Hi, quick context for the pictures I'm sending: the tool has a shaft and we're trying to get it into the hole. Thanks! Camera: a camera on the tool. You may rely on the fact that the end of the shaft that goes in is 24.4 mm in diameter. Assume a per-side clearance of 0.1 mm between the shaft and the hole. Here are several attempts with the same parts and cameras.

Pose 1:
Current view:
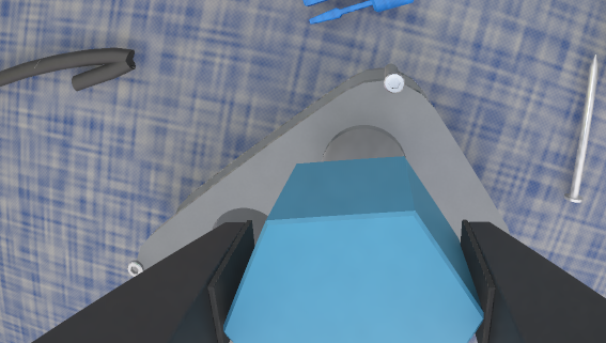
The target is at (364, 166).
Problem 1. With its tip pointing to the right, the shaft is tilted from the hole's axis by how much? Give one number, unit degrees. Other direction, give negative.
0.0
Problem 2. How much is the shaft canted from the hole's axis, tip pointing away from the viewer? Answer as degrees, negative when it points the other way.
0.2
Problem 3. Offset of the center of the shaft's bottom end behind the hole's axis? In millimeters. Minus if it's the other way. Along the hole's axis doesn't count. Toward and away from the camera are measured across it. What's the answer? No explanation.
0.0
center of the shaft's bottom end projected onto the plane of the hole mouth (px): (364, 166)
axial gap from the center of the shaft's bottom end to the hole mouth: 2.9 mm

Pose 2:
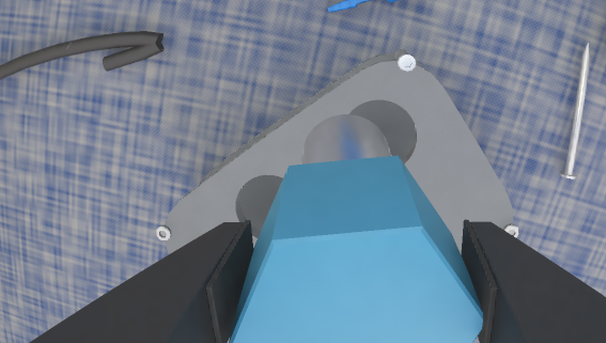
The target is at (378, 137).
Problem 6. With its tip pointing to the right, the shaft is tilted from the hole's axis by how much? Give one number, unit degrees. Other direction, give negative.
-4.4
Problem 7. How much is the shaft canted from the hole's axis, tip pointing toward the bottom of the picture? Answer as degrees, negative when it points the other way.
-4.4
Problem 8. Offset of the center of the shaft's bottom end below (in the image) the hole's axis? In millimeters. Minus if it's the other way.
-0.1
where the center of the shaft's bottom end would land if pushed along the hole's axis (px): (349, 137)
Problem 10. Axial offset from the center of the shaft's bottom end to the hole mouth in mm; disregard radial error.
Can't tell exactly from nearly end-on: about 8 to 26 mm. A side view would settle it.

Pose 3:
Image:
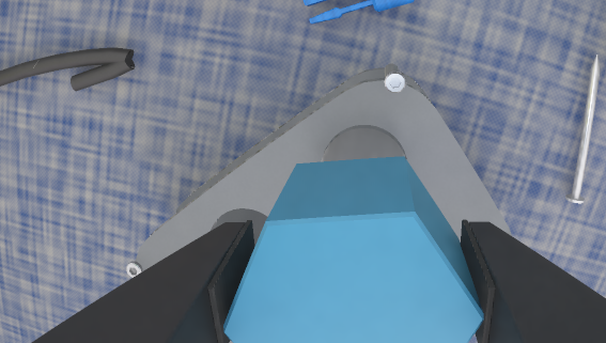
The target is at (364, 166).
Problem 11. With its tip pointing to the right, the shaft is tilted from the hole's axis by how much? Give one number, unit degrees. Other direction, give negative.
0.0
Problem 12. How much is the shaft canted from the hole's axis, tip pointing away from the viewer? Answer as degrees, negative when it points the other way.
-0.2
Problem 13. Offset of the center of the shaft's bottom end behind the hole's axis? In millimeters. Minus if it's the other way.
0.1
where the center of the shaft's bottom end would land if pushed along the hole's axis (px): (364, 166)
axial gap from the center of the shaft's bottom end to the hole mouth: 1.7 mm

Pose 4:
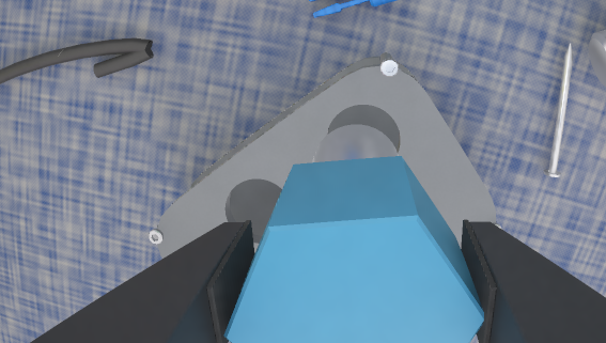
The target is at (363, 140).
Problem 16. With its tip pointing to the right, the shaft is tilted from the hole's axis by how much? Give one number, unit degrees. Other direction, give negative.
-1.0
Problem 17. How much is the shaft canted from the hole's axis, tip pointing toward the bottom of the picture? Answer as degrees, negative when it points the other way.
-0.6
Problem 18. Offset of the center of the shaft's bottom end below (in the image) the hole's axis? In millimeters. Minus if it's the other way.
0.7
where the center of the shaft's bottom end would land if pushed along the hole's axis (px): (358, 142)
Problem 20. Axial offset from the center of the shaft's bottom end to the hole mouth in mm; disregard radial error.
Can't tell exactly from nearly end-on: about 11 to 29 mm. A side view would settle it.

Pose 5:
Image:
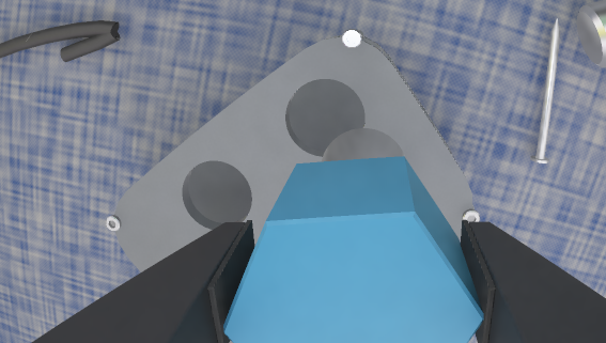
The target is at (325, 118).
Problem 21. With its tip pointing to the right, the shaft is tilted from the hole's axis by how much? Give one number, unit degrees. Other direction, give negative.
0.0
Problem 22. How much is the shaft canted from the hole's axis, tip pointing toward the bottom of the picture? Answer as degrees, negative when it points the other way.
0.0
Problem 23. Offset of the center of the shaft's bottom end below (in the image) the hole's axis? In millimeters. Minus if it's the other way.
11.9
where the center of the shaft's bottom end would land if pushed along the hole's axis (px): (365, 155)
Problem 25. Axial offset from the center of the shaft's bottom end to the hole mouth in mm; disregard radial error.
Can't tell exactly from nearly end-on: about 1 to 18 mm. A side view would settle it.

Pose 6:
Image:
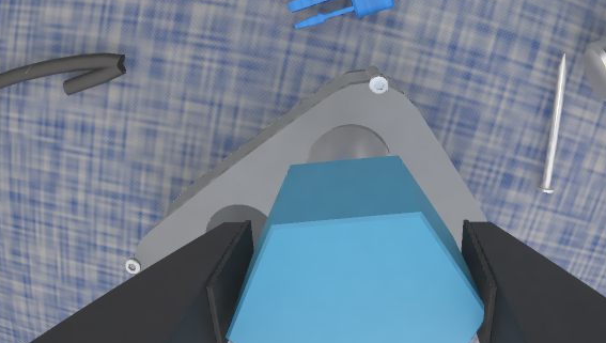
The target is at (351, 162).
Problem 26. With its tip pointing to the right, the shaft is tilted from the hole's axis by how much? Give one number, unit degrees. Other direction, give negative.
-0.3
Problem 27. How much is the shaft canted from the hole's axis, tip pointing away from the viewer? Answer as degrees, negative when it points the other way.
-0.2
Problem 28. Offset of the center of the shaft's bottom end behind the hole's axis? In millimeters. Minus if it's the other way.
-2.6
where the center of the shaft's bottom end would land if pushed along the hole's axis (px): (347, 154)
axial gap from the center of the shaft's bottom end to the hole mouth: 13.3 mm

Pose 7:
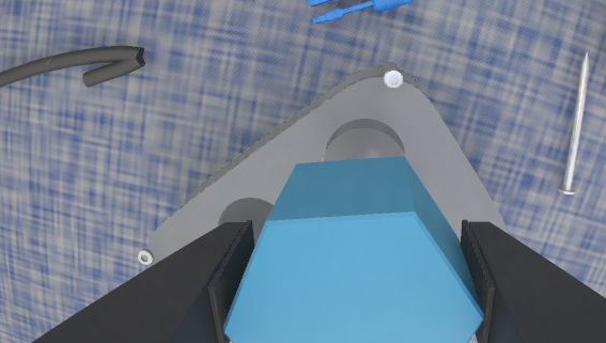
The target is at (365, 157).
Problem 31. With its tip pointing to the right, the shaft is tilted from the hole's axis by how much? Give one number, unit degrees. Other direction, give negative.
0.0
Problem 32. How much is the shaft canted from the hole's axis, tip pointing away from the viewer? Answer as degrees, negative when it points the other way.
0.0
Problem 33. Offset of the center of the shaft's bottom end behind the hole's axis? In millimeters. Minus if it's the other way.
0.0
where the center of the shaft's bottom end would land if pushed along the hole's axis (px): (365, 157)
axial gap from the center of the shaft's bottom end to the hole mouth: 11.7 mm

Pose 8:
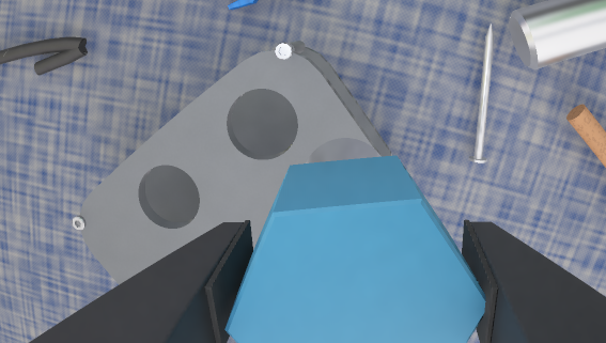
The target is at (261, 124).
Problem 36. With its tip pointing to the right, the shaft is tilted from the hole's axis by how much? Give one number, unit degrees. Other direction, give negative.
-3.8
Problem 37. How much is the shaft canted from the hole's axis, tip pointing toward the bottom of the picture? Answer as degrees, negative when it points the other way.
2.4
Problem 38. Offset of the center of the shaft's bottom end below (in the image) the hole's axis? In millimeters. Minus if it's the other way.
11.3
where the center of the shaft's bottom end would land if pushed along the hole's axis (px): (348, 155)
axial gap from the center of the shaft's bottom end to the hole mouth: 27.1 mm
